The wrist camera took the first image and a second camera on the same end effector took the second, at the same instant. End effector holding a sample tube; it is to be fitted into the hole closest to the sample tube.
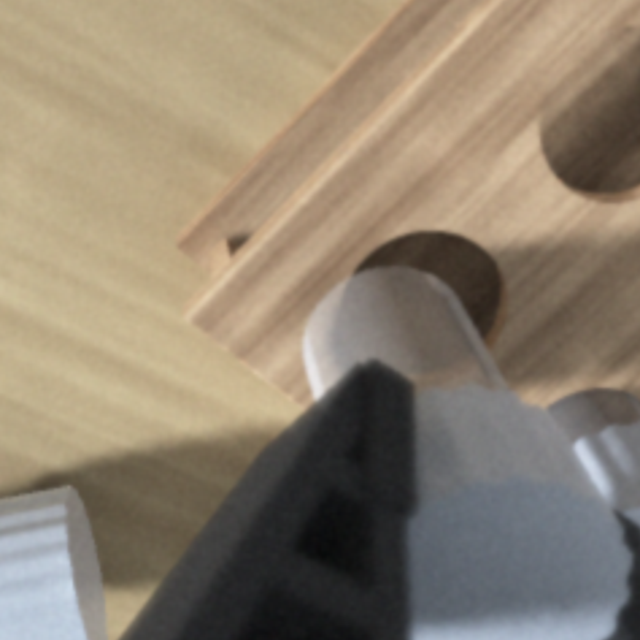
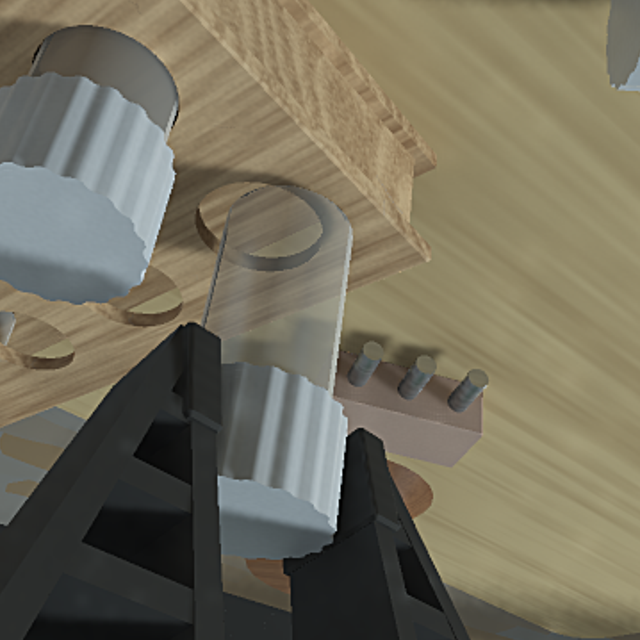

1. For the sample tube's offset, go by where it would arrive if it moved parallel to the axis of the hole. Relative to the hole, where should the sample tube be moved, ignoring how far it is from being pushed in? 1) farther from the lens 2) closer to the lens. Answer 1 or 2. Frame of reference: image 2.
1

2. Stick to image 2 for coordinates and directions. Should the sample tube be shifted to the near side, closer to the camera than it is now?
No
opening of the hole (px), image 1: (425, 311)
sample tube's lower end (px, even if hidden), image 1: (385, 340)
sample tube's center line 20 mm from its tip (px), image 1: (423, 429)
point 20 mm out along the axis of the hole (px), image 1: (467, 396)
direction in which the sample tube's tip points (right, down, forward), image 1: [-0.26, -0.48, 0.84]
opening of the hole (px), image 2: (258, 229)
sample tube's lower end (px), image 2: (289, 227)
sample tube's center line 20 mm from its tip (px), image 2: (269, 335)
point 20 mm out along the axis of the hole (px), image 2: (236, 335)
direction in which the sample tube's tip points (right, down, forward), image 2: [0.15, -0.81, 0.56]
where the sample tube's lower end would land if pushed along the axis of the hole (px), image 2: (290, 222)
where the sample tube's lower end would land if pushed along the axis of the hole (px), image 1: (384, 336)
